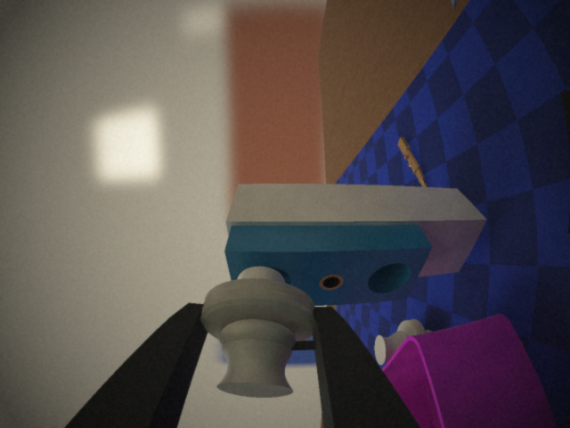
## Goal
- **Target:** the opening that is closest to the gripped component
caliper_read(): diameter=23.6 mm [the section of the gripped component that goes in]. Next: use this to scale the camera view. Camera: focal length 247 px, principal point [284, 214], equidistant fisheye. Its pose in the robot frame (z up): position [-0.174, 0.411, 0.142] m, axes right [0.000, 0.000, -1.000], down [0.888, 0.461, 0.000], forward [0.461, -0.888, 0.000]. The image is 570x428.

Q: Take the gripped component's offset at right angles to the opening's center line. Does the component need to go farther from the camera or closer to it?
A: Farther from the camera, by 10.3 mm.
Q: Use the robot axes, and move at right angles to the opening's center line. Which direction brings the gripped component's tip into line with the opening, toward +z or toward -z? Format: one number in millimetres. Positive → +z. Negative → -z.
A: -2.6
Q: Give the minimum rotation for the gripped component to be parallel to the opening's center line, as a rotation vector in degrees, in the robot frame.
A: [1, 0, 2]
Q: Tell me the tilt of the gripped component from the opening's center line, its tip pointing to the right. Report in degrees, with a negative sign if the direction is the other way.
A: -1
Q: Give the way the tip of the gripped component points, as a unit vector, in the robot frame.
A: [-0.17, -0.99, 0.01]
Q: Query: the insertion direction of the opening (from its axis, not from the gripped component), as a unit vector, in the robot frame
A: [-0.13, -0.99, 0.00]
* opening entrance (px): [268, 283]
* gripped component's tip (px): [261, 280]
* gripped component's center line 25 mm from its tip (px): [258, 325]
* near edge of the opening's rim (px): [269, 266]
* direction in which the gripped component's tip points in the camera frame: [-0.01, -0.60, 0.80]
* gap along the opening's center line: 7.1 mm
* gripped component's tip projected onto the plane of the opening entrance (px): [262, 270]
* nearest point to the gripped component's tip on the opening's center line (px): [267, 293]
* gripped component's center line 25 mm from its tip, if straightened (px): [257, 324]
